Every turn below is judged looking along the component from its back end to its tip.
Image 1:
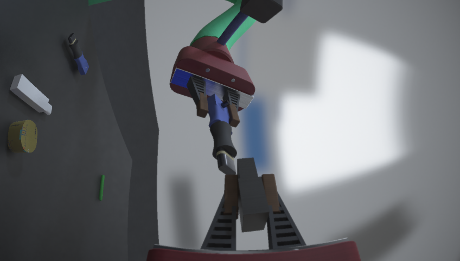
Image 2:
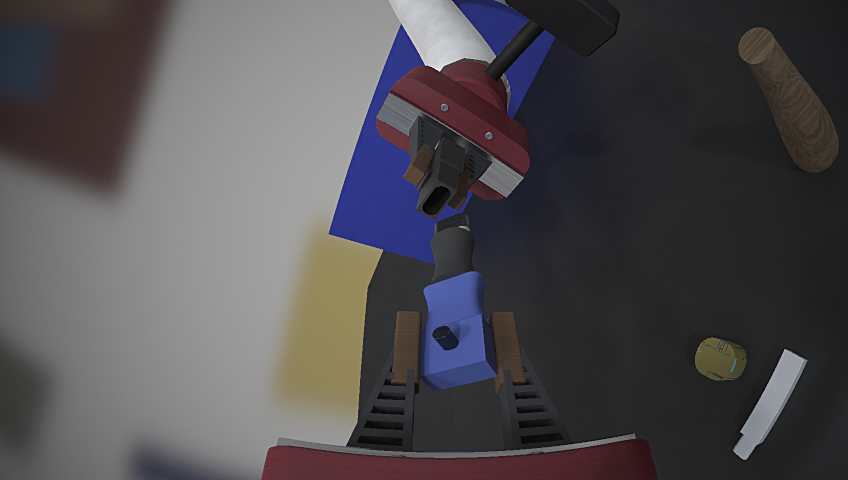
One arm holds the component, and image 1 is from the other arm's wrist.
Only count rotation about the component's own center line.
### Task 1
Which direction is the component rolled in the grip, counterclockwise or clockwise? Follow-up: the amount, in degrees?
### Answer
27 degrees counterclockwise

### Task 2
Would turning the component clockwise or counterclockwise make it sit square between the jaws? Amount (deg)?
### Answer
27 degrees clockwise
